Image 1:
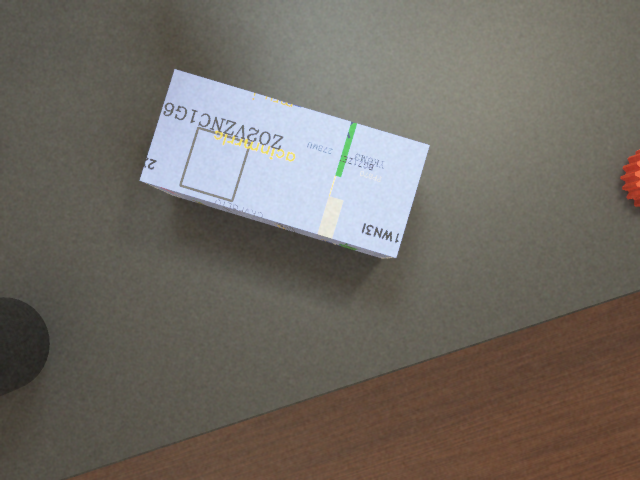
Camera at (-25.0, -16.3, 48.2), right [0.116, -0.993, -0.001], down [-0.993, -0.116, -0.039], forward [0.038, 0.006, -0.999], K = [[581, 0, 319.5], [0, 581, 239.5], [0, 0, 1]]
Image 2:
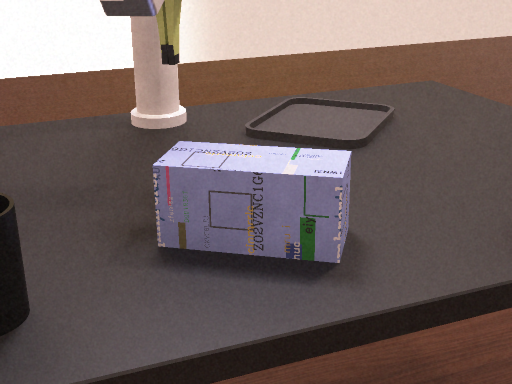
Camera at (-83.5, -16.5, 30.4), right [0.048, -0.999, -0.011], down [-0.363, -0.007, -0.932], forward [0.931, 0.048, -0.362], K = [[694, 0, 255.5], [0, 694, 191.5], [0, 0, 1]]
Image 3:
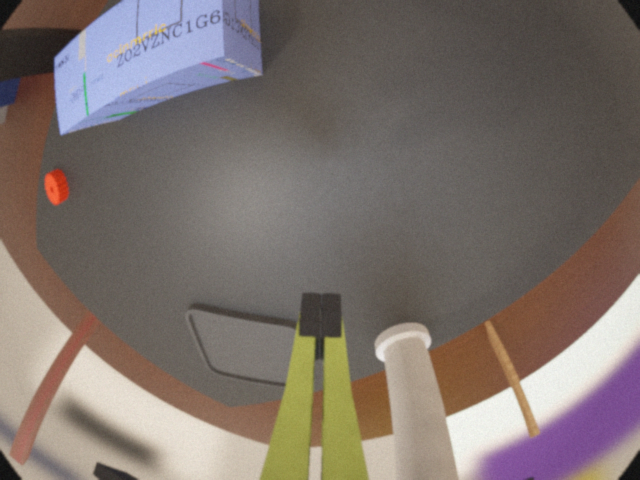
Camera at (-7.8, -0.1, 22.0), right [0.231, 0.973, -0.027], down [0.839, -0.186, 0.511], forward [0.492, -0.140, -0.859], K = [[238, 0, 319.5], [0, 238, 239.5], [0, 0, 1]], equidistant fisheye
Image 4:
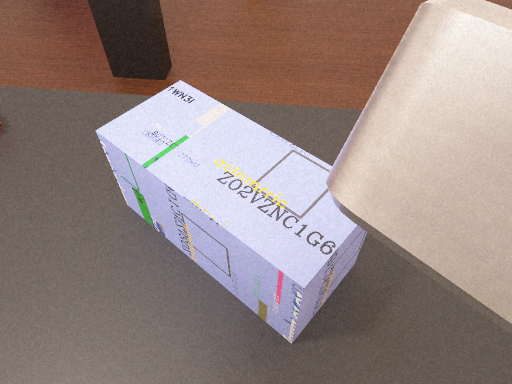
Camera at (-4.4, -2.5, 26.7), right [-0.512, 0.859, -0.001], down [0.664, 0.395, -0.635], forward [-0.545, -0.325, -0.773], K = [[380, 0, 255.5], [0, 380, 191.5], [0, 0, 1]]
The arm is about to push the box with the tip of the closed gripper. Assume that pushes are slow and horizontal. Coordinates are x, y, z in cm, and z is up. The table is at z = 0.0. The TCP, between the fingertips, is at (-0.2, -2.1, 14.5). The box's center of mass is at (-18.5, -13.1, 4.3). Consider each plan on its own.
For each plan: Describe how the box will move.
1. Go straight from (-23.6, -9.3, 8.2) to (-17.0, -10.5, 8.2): It slides, and turns clockwise by about 30° (seen from above).
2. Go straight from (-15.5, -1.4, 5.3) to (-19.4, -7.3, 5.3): It slides, and turns counterclockwise by about 10° (seen from above).
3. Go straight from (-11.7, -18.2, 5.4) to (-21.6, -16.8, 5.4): It slides, and turns clockwise by about 40° (seen from above).
